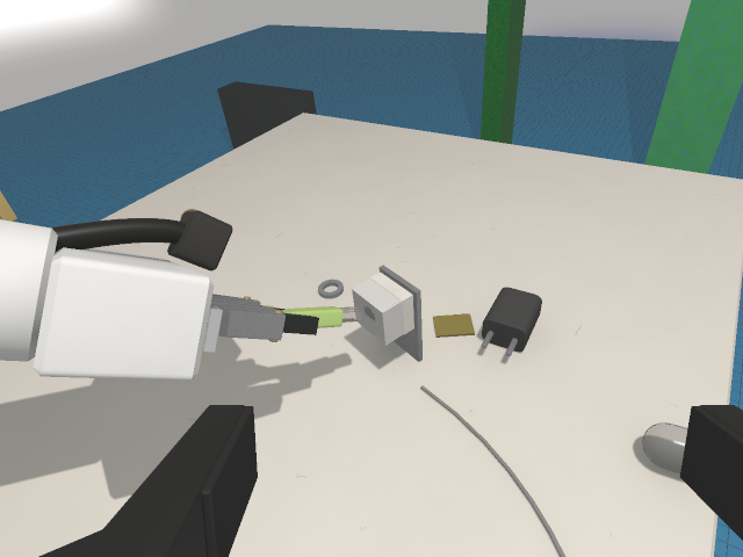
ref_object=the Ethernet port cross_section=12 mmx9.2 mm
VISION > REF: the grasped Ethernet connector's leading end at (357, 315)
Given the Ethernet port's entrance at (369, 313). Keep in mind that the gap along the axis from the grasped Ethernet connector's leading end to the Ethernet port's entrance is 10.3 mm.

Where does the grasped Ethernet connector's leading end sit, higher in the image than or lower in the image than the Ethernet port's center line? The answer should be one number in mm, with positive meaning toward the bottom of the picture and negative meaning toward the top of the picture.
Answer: -3.7
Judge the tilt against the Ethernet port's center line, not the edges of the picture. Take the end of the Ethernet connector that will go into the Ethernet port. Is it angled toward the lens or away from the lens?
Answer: Away from the lens
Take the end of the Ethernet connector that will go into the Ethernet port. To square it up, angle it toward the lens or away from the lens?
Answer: Toward the lens
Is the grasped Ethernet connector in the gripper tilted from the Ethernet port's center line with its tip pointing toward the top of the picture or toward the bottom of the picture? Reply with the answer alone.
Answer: Down
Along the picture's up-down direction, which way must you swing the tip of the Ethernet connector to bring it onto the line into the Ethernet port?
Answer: Upward
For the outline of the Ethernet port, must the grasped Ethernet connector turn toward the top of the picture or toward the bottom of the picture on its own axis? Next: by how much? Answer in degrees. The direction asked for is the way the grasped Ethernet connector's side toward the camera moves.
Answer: Hard to tell from this view: probably between 8 deg down and 41 deg down. I'd look again from closer, or from another side.
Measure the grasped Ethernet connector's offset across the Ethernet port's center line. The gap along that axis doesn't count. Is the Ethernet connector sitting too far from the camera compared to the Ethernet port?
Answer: No
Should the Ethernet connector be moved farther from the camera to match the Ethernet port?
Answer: Yes
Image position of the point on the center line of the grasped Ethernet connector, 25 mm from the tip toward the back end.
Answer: (324, 317)
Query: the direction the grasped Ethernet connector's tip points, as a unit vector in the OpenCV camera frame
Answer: [0.86, -0.02, 0.52]
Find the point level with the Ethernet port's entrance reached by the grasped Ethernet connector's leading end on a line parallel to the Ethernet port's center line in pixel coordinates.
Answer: (368, 308)
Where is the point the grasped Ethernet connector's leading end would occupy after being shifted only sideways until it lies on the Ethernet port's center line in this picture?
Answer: (358, 320)
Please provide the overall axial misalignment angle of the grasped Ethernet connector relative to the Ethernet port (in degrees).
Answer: 25 deg
